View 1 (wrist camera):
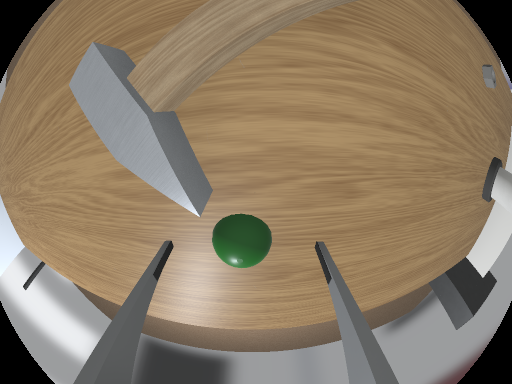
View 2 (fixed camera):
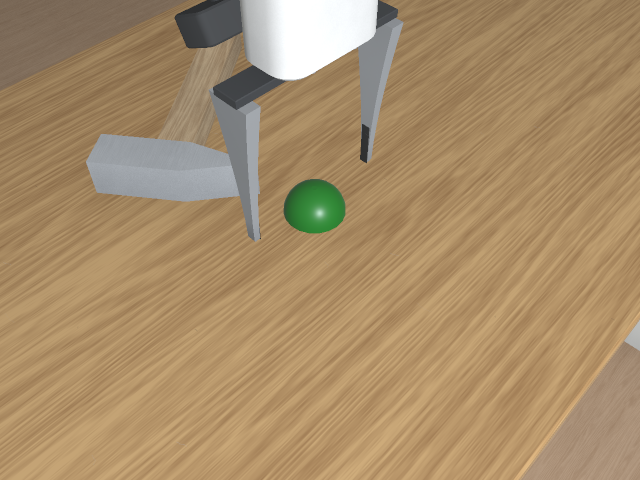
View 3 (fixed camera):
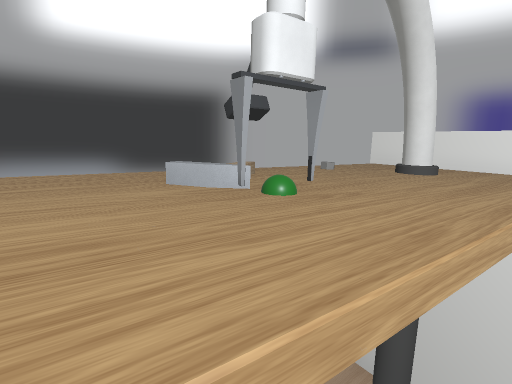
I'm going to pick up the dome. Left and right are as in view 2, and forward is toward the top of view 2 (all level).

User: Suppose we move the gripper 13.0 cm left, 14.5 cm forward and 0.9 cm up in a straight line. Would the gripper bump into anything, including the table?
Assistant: Yes
